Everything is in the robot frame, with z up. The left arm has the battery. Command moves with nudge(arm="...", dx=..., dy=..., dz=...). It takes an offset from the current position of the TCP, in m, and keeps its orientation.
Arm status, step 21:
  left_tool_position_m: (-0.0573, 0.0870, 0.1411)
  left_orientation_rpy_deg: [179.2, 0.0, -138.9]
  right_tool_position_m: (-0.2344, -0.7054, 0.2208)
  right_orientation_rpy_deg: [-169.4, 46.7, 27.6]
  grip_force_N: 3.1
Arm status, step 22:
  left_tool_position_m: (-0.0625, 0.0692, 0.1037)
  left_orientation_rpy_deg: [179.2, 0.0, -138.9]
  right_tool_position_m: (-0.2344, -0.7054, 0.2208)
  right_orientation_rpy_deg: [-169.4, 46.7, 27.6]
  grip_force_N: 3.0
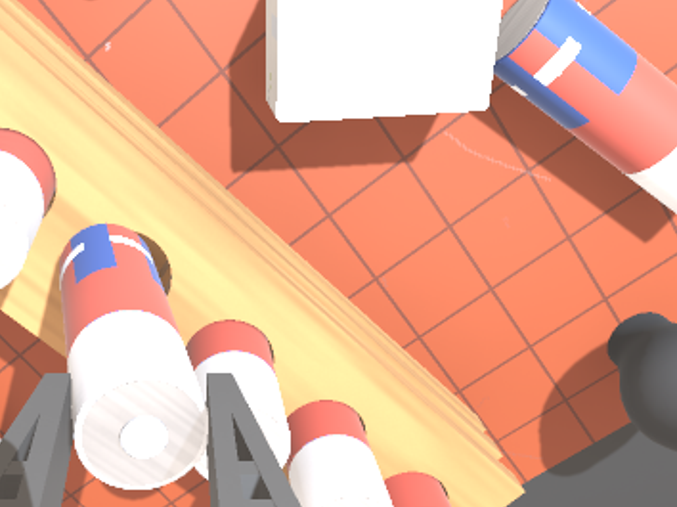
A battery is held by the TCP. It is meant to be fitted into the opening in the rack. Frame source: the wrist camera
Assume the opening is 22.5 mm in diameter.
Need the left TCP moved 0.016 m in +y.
nudge(arm="left", dx=0.0000, dy=0.0160, dz=0.0000)
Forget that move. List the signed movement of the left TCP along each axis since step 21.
(-0.0052, -0.0178, -0.0374)
